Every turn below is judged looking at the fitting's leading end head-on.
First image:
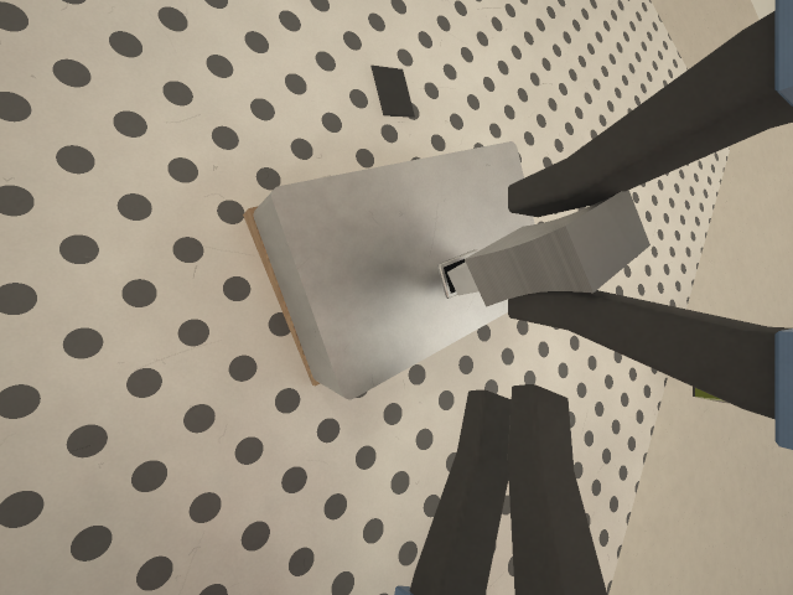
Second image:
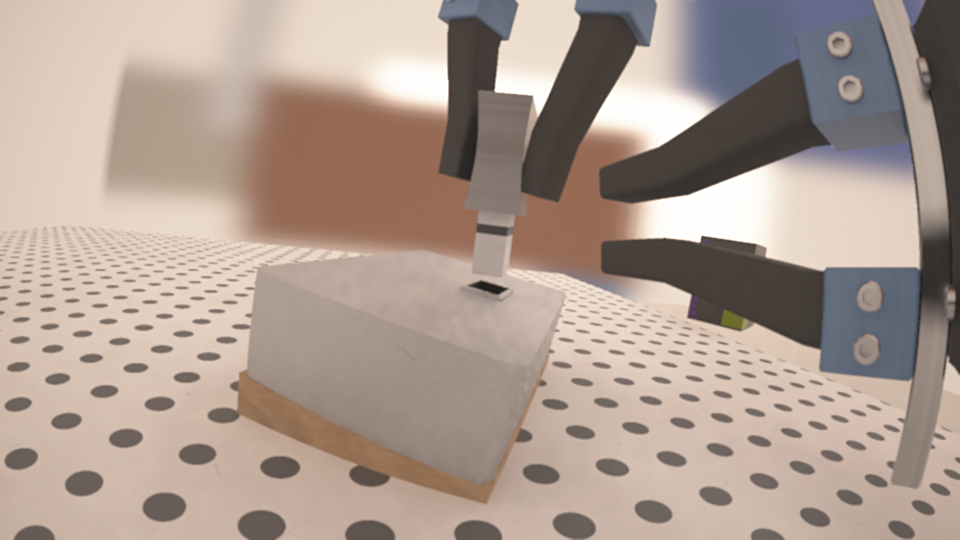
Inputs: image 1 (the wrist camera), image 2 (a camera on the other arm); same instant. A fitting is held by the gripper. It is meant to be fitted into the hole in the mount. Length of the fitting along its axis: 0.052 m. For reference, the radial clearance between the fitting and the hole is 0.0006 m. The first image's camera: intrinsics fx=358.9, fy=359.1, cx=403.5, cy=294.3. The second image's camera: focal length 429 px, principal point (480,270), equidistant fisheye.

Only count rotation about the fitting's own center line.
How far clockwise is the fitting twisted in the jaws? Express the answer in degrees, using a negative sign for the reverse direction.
26
